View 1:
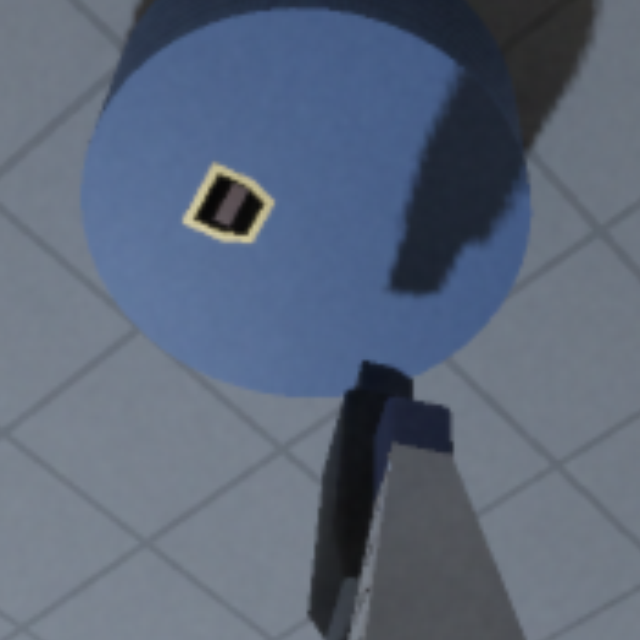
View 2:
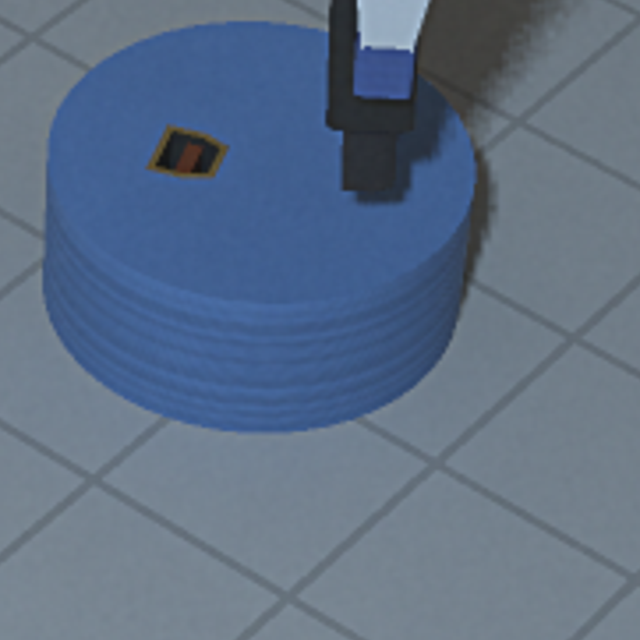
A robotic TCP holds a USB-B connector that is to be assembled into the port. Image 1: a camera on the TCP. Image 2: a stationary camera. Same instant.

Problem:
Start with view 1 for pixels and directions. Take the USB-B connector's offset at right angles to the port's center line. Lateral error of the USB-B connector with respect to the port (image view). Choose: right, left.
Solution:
Right
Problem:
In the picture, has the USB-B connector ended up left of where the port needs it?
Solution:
No
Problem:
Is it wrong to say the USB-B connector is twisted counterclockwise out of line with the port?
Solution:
No
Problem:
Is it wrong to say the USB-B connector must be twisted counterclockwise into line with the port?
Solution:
Yes
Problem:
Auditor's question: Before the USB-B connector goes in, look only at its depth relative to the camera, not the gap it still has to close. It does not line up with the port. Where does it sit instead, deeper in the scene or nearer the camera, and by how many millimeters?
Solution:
Deeper in the scene, 19.0 mm
